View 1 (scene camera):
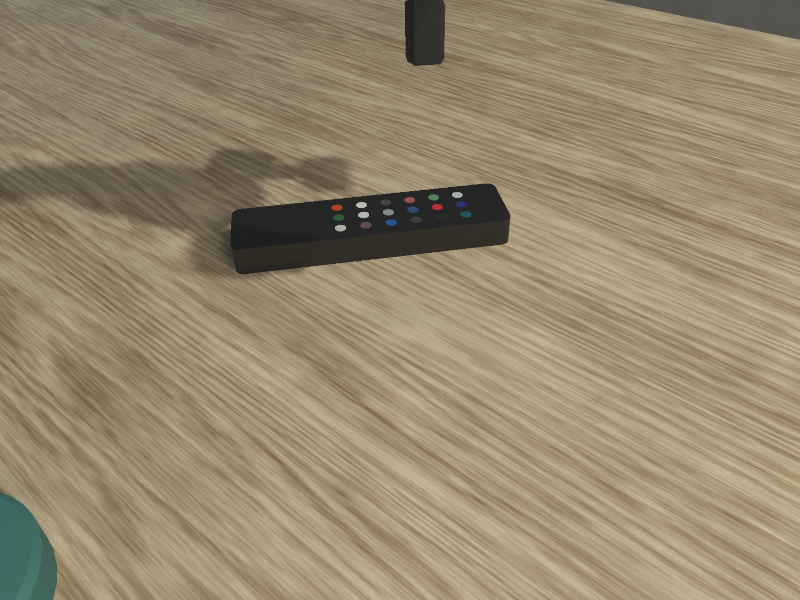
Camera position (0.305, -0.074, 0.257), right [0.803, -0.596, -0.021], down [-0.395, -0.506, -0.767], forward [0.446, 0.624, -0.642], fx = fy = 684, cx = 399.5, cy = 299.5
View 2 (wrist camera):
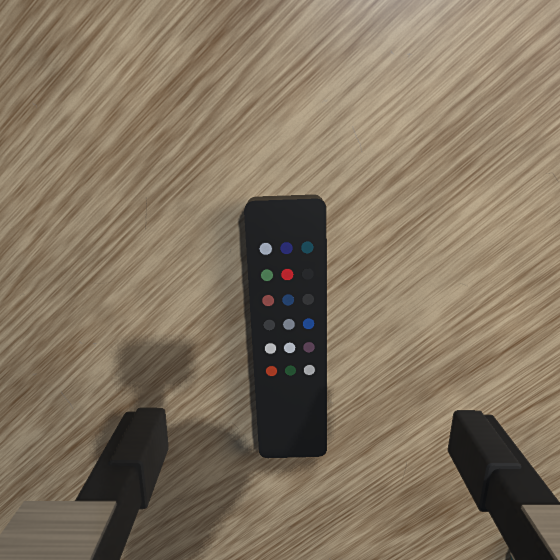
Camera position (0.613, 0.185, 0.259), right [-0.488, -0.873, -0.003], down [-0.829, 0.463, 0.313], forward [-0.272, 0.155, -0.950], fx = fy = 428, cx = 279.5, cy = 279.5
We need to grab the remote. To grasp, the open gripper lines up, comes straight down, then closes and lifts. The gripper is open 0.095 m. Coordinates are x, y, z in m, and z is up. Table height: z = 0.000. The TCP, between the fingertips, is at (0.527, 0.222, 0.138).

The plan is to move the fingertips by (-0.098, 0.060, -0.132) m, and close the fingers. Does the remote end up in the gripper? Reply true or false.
true
